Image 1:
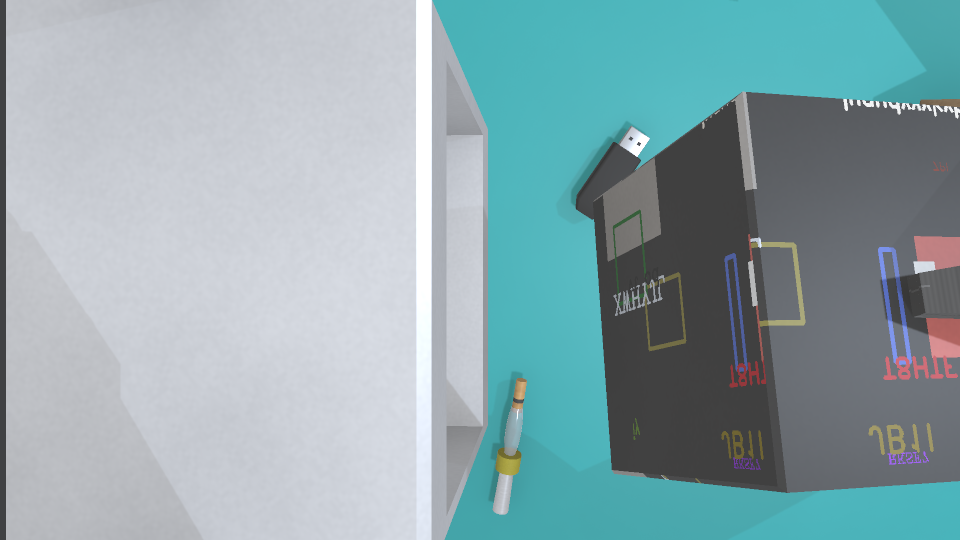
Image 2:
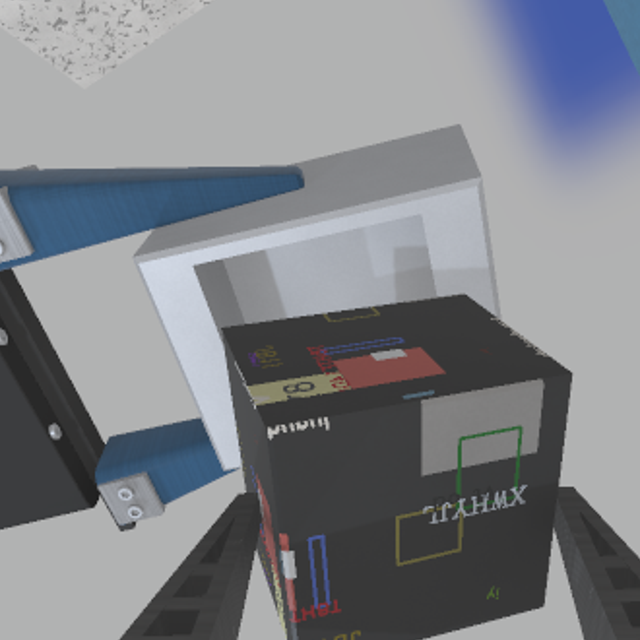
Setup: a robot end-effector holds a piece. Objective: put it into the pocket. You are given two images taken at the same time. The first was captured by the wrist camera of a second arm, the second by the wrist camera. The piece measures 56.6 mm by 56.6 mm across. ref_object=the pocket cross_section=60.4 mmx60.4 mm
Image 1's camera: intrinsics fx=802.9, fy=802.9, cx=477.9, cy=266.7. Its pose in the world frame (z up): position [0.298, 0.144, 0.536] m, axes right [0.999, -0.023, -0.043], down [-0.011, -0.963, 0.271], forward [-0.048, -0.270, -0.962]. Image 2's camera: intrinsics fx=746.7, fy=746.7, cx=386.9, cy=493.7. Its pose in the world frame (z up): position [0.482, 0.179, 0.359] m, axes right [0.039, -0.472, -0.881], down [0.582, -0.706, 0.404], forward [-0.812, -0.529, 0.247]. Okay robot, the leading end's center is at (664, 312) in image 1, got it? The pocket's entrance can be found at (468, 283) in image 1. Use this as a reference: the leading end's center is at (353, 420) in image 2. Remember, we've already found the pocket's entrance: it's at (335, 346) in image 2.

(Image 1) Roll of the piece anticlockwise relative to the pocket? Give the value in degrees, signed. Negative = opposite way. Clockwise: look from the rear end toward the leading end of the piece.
-12
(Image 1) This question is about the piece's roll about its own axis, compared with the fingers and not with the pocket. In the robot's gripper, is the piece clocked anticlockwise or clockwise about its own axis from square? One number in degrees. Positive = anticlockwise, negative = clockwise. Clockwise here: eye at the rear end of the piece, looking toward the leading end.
0
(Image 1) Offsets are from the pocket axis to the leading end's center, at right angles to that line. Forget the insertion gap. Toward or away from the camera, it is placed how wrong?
Too far away from the camera
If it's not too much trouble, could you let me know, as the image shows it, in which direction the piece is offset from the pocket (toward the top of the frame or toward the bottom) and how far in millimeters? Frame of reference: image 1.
Toward the bottom of the frame, 4.8 mm
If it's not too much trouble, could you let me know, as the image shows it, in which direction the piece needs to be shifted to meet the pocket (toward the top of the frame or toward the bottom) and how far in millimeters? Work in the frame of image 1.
Toward the top of the frame, 4.8 mm
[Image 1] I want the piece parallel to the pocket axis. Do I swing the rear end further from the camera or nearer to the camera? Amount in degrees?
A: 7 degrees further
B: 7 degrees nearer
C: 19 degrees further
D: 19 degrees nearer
D
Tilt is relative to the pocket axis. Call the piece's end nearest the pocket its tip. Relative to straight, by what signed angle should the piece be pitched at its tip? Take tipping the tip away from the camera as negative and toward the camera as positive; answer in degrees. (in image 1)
-19°
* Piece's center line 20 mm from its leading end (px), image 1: (766, 311)
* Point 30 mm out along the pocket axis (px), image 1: (648, 283)
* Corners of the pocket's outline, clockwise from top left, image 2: (192, 265), (421, 213), (460, 418), (265, 455)
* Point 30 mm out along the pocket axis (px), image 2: (328, 400)
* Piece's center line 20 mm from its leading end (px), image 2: (379, 459)
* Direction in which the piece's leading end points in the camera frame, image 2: [-0.33, -0.51, 0.79]
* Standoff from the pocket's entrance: 33.3 mm
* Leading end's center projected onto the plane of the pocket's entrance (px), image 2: (357, 359)
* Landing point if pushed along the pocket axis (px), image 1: (471, 311)
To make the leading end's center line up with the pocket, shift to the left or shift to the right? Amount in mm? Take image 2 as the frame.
6.4 mm left
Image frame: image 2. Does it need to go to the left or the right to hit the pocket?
left
